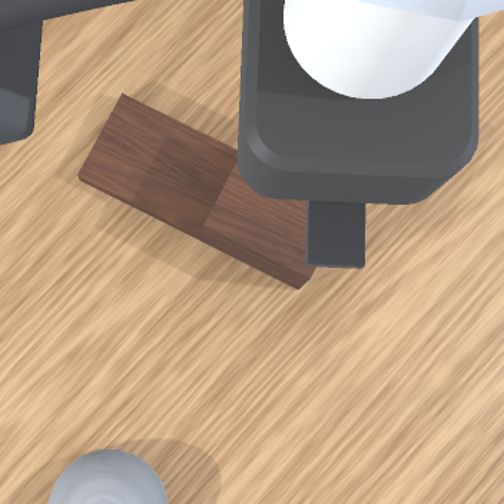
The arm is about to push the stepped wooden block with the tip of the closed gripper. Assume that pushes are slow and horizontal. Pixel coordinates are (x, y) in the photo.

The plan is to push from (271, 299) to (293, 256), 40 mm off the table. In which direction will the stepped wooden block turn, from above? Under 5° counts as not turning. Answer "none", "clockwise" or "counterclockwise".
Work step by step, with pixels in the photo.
In the photo, it goes mostly up.
The center of mass is at (247, 203). Projected to the push's height, it's at (250, 195).
The push's line passes right of the center of mass.
Pushing up, right of the center of mass, turns it counterclockwise.
Answer: counterclockwise
